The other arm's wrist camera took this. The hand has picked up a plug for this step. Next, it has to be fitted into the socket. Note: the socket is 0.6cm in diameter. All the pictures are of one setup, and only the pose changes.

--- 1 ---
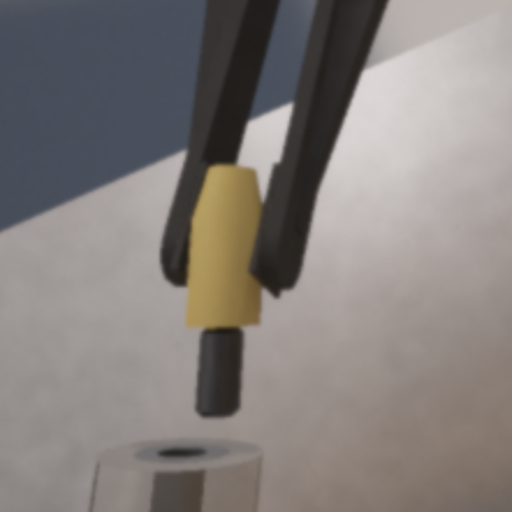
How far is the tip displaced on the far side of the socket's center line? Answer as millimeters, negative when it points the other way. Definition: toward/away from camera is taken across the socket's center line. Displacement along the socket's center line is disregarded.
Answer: -1.8

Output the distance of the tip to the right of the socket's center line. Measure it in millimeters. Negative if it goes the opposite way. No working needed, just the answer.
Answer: 3.6

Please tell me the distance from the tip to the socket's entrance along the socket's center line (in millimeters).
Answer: 4.5 mm

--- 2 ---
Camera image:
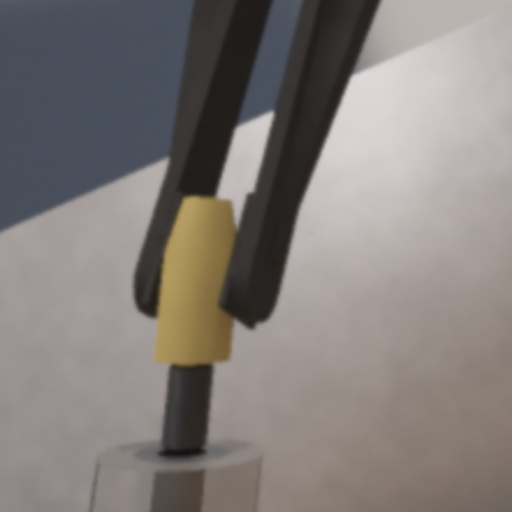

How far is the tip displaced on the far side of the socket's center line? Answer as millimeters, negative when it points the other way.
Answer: 0.2

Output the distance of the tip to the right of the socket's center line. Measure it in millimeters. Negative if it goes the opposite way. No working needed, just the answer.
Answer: 0.1

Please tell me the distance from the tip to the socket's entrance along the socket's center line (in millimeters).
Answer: 0.2 mm
